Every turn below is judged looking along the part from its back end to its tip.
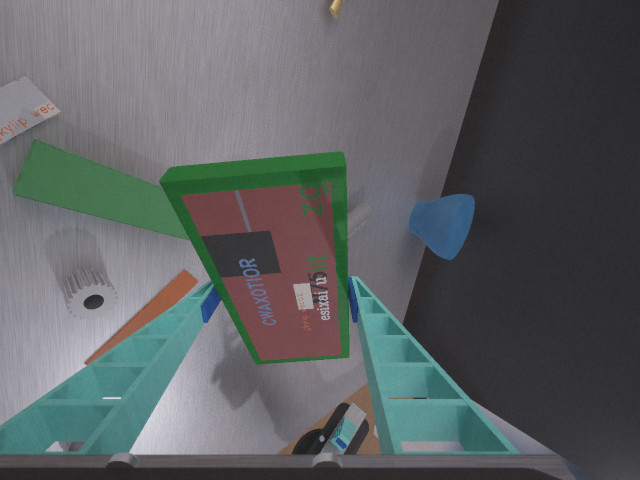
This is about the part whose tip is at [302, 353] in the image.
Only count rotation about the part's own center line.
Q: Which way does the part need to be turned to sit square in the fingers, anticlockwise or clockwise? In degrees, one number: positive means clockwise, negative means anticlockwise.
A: 2

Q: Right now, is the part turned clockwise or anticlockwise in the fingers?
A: Anticlockwise
